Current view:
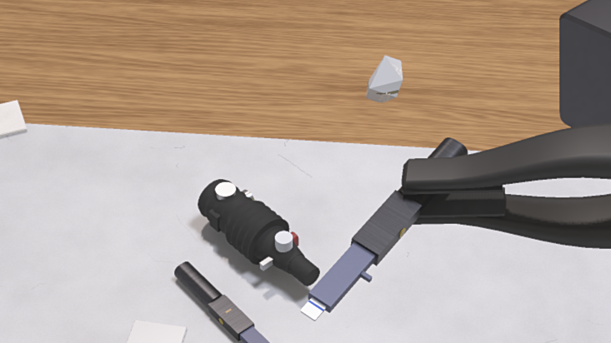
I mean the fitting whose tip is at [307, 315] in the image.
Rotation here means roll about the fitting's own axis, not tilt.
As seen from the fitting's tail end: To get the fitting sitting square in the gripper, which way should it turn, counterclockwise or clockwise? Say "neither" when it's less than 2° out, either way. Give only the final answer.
Clockwise
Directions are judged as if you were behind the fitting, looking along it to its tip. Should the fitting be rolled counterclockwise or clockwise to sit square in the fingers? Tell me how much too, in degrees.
17° clockwise
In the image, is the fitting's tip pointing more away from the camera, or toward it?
Toward
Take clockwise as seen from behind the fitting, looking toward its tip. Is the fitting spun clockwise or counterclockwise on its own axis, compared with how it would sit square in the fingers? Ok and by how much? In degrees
17° counterclockwise
